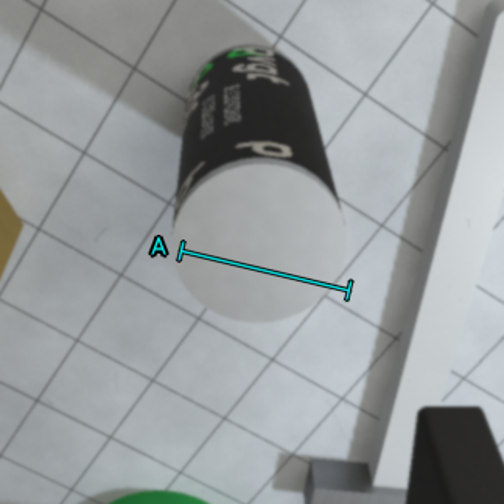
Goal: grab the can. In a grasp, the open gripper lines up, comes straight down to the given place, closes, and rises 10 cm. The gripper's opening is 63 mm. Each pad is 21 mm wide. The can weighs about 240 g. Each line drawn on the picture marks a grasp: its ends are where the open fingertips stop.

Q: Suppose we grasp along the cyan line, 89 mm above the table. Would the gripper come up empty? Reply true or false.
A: true
